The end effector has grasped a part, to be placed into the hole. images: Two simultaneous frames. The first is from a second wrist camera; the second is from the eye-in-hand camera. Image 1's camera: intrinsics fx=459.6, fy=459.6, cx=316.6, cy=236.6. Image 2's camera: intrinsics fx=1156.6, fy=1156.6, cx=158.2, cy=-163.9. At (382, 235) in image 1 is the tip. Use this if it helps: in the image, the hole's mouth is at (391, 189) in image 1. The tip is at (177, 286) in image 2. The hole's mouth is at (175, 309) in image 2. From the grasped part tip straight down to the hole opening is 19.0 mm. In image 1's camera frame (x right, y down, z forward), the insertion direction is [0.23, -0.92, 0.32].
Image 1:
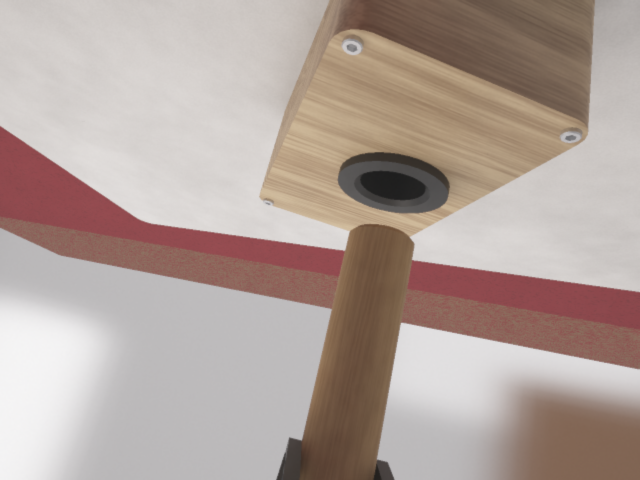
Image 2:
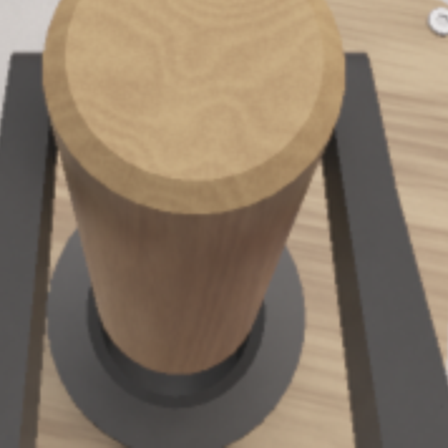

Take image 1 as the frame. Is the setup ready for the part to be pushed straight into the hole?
Yes. It's lined up and straight, so slide it straight in.
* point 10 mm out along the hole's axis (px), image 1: (386, 213)
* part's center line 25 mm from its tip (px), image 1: (369, 299)
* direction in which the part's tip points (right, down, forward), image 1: [0.23, -0.92, 0.32]
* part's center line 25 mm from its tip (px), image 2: (180, 249)
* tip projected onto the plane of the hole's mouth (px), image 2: (175, 309)
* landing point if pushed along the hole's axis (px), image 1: (391, 189)
